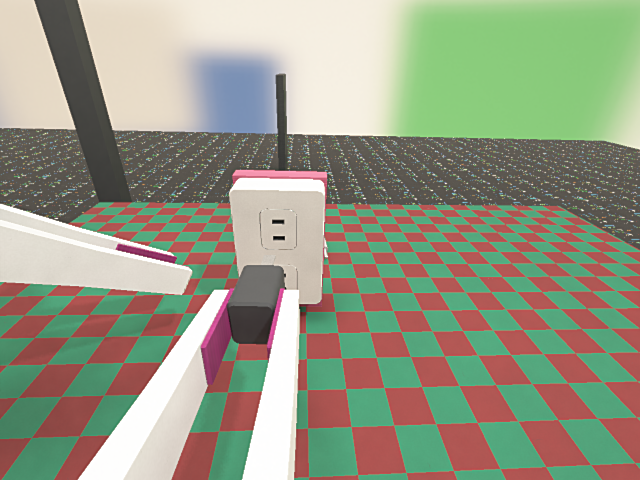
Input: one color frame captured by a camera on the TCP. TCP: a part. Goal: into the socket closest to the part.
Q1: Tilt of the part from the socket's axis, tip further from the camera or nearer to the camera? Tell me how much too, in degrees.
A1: 1.1° nearer
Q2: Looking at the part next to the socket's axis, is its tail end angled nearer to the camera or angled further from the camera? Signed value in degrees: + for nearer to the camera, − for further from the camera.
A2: -1.1
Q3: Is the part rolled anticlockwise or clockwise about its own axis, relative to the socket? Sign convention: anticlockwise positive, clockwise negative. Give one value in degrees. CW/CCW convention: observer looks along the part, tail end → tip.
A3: 1.6
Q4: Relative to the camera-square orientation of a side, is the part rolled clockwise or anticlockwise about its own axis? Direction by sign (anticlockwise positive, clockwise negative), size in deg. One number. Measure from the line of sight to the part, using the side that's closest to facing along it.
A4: 18.4
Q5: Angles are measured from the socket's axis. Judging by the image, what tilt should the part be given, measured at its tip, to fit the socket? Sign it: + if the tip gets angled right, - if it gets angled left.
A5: -2.8°
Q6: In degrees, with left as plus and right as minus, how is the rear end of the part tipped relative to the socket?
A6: +2.8°
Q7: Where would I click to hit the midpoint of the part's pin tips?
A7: (270, 265)
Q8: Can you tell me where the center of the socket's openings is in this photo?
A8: (278, 230)
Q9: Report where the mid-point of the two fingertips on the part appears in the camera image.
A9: (258, 304)
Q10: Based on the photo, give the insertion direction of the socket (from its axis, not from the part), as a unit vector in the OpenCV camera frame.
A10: [-0.02, -0.49, 0.87]
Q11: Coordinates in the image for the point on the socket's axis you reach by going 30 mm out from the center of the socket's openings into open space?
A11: (273, 251)
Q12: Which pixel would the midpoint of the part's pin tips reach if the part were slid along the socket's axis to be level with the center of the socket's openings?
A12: (278, 229)
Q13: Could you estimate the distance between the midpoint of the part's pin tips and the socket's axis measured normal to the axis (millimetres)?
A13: 0.2
